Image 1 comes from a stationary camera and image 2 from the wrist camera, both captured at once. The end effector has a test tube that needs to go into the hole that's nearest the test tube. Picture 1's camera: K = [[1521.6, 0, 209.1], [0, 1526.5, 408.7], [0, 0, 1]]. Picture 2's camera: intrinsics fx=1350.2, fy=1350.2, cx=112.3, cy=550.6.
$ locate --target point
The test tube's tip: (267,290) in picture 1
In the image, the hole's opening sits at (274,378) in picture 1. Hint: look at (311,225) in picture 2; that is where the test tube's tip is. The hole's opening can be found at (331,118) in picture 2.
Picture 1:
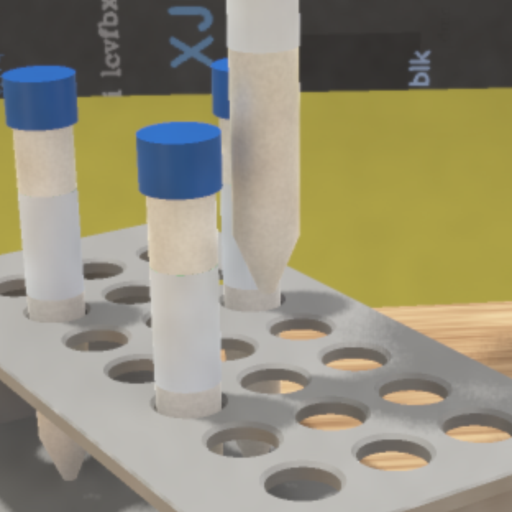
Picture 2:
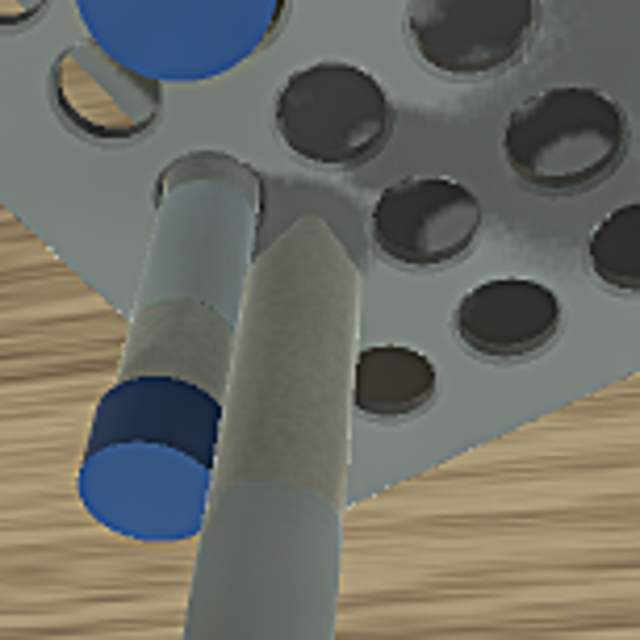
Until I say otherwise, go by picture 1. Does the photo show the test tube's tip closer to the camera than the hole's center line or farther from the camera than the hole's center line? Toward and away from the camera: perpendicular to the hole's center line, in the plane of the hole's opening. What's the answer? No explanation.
closer

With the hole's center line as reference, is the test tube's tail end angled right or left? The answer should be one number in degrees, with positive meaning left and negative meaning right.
0

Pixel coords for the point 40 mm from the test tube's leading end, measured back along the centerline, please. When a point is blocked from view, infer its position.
(263,37)

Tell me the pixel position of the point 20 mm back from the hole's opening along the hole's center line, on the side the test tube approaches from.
(272,262)

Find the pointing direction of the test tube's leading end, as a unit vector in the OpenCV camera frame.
[0.03, 0.91, 0.42]

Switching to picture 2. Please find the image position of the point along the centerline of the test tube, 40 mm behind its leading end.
(270,542)

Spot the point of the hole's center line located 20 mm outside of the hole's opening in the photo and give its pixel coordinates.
(316,238)

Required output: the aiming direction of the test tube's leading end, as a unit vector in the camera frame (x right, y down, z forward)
[0.17, -0.75, 0.64]

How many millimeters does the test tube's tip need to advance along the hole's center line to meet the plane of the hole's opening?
16 mm

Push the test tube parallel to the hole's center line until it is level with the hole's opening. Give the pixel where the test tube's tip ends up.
(323,132)

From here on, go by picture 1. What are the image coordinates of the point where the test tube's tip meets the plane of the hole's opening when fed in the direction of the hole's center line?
(268,381)

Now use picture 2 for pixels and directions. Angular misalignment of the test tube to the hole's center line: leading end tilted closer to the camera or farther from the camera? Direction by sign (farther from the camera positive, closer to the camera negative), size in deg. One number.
0
